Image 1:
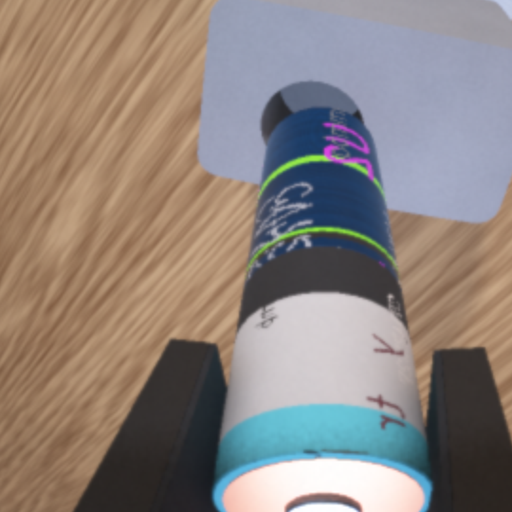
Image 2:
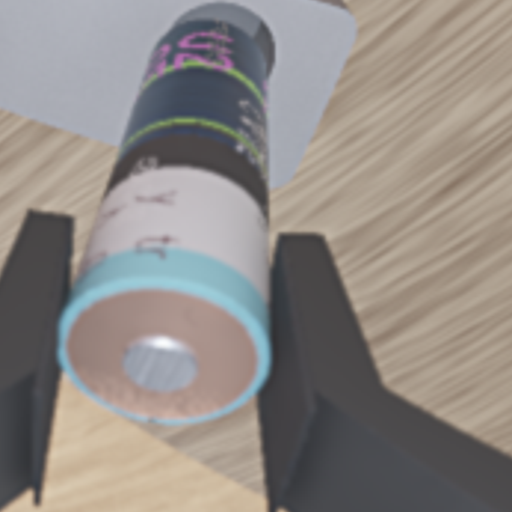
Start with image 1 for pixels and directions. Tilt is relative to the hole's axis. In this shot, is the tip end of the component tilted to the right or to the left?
It's tilted to the left.
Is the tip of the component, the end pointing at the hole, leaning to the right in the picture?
No
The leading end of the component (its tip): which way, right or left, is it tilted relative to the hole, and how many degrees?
Left, 5.4°
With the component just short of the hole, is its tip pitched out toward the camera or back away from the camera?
Back away from the camera
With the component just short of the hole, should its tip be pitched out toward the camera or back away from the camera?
Out toward the camera
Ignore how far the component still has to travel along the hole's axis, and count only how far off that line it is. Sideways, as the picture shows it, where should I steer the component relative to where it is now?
Further left
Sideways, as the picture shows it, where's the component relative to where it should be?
Too far right
